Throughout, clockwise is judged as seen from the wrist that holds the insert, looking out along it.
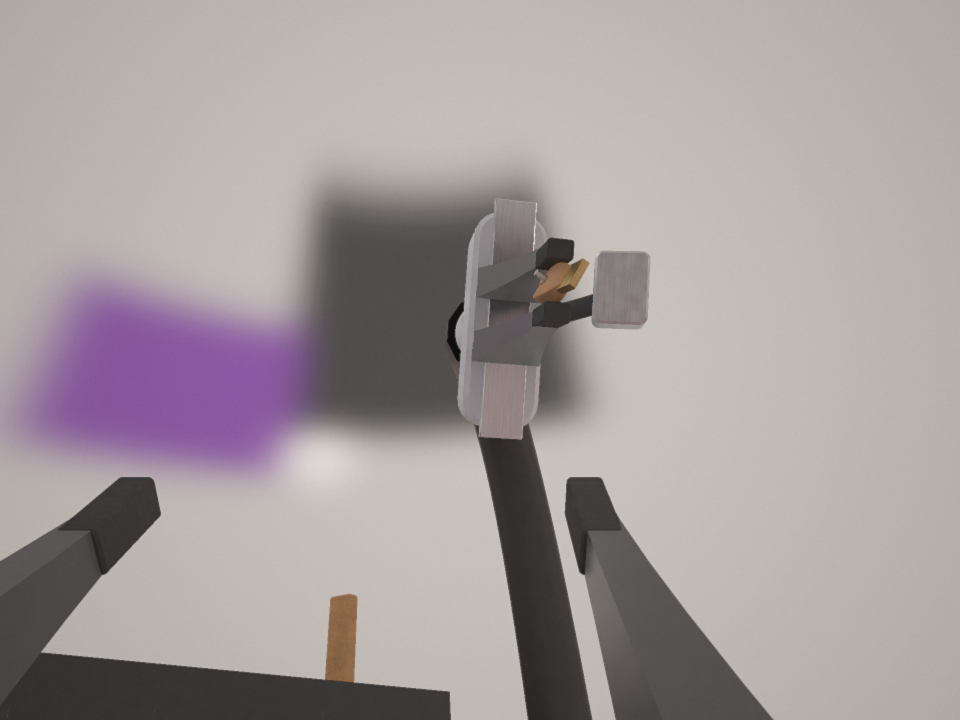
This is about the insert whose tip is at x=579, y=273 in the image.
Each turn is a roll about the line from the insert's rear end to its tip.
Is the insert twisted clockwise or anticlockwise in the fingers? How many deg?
27.2° anticlockwise
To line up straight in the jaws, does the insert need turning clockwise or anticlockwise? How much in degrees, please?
27.2° clockwise
